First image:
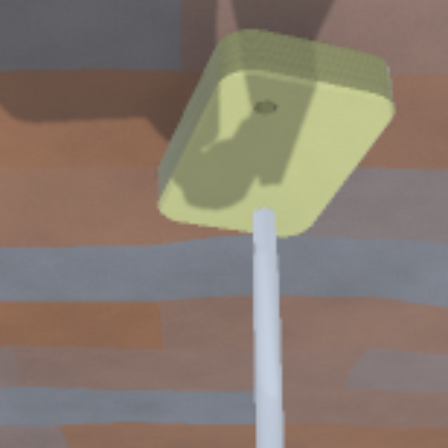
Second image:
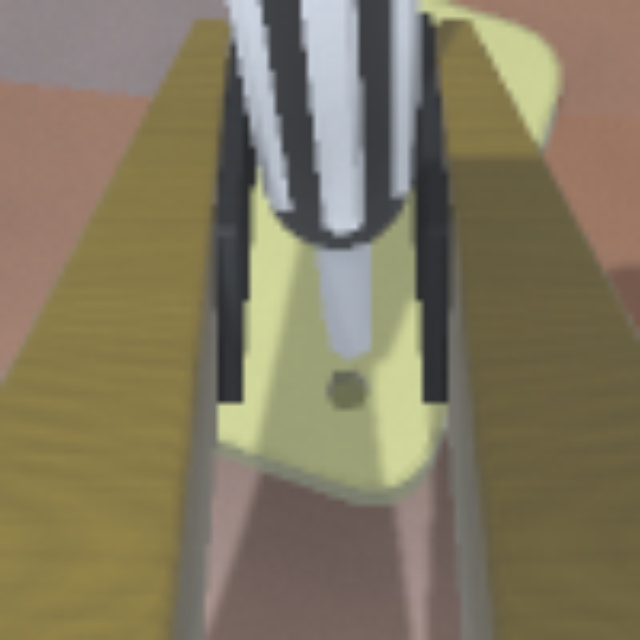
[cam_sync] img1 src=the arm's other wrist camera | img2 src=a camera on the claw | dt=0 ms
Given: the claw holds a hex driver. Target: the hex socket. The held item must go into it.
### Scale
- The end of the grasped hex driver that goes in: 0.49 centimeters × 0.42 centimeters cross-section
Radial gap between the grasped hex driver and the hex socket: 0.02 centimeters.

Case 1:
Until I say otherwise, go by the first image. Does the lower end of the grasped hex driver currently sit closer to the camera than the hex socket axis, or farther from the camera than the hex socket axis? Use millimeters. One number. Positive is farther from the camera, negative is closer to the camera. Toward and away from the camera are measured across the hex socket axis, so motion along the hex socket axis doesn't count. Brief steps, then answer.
The first image: tip at [264, 213], hex socket at [265, 107]
The second image: tip at [350, 338], hex socket at [347, 389]
Let g be the gap along the axis, d the offset away from the first image's camera, and s the offset to the right in the first image
s ≈ -1.1 mm
In the first image it looks 20.6 mm out along the axis: 0.8 g + 0.6 d = 20.6
In the second image it looks 5.4 mm out along the axis: 0.23 g + 0.97 d + 0.12 s = 5.4
Solving: g = 26.1 mm, d = -0.5 mm
Answer: -0.5
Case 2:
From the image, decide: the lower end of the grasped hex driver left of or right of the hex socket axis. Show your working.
Tip at [264, 213], hex socket at [265, 107]
Gap along the axis ≈ 26.3 mm
Pushed straight in, it lands at [259, 106]
Its miss has a component of 5.5 px left
Scale that way ≈ 4.8 px/mm
Offset = 5.5 / 4.8 = 1.1 mm
Answer: Left
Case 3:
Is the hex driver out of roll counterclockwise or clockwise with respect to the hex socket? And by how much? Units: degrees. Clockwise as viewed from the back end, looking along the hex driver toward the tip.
Can't tell exactly from this view: probably between 3° clockwise and 34° counterclockwise. I'd look again from closer, or from another side.
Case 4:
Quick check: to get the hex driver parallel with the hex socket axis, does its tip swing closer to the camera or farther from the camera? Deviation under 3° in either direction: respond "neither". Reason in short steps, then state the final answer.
Tip at [264, 213]
30 mm back along its center line: [267, 351]
If it were straight, that would be at [269, 353]
The difference has a component of 1.1 px closer to the camera
At about 2.24 px/mm, that's 1.1 / 2.24 = 0.5 mm
Its back end leans asin(0.5 / 30) = 1° that way, so its tip points farther from the camera
Answer: neither
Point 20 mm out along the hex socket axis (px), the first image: [268, 187]
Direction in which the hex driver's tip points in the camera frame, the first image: [-0.03, -0.90, 0.43]
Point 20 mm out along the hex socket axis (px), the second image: [341, 348]
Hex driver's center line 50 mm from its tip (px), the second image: [339, 203]
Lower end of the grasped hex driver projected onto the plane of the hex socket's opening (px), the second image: [357, 393]
